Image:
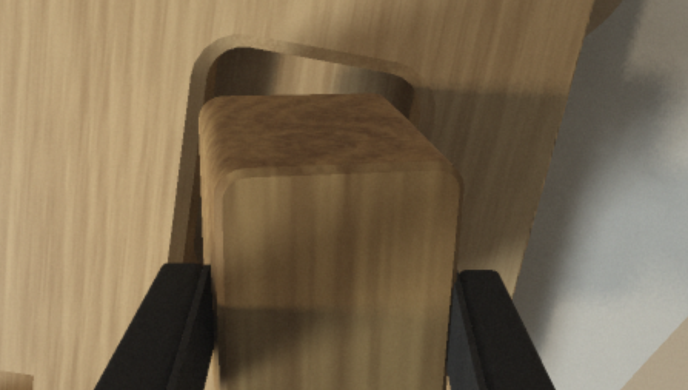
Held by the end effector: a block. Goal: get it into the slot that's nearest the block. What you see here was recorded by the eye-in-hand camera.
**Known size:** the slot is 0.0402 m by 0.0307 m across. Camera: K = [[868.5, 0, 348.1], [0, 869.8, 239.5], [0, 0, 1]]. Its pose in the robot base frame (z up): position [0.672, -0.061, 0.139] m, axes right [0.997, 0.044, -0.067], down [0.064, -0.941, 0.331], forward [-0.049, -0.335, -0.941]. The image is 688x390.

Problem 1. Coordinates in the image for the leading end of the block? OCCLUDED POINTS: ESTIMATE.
[296, 218]
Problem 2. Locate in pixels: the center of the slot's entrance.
[296, 199]
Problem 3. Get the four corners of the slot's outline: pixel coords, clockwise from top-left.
[209, 42], [429, 82], [373, 338], [175, 306]
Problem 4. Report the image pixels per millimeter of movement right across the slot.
6.9
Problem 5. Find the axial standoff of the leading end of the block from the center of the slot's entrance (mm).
4 mm
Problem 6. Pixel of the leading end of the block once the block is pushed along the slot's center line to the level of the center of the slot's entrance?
[297, 208]
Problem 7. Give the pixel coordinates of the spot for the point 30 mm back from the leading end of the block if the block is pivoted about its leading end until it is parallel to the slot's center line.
[285, 307]
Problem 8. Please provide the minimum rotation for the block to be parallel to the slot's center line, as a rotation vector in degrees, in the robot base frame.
[-3, -11, 0]
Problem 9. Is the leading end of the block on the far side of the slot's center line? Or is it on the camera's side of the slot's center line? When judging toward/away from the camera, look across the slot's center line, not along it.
far side
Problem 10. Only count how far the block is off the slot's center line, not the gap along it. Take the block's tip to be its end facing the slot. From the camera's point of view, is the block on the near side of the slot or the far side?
The far side.
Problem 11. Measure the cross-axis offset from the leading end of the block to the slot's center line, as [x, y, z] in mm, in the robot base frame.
[-0.2, 1.3, 0.0]
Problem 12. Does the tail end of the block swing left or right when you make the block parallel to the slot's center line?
left
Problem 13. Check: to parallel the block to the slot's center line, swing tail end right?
no
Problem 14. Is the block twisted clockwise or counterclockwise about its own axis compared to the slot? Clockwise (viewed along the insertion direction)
counterclockwise
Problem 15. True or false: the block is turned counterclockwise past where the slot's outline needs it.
True
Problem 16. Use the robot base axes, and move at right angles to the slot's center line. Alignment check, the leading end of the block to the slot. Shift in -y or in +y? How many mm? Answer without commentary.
+y, 1 mm
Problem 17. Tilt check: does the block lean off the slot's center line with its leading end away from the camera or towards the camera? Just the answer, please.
towards
